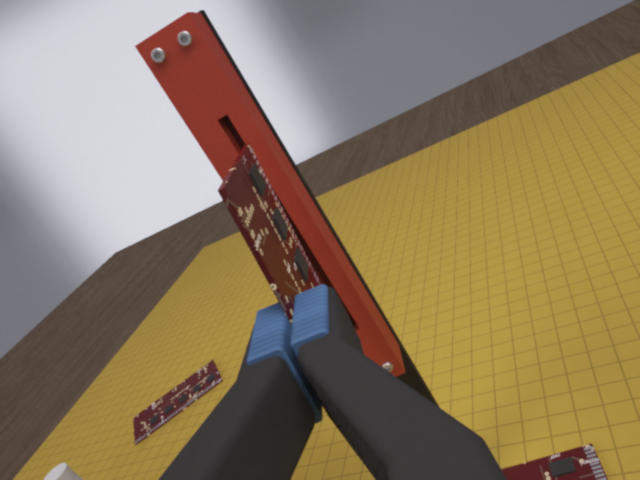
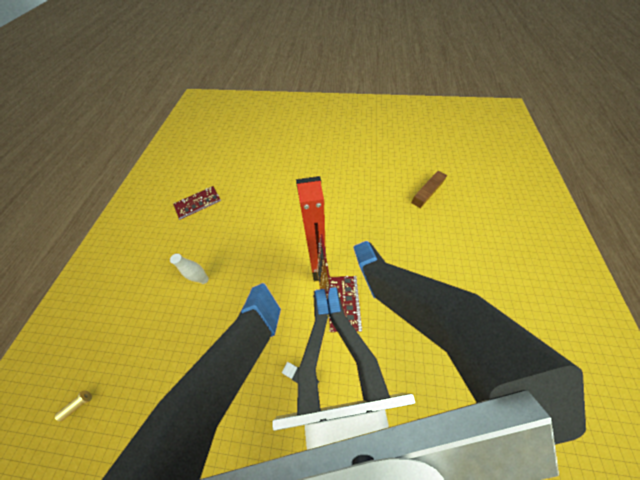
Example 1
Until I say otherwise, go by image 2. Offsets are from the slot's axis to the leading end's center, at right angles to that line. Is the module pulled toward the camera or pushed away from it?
pushed

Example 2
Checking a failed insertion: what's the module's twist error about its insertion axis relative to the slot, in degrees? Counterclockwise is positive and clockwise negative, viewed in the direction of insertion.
-5°
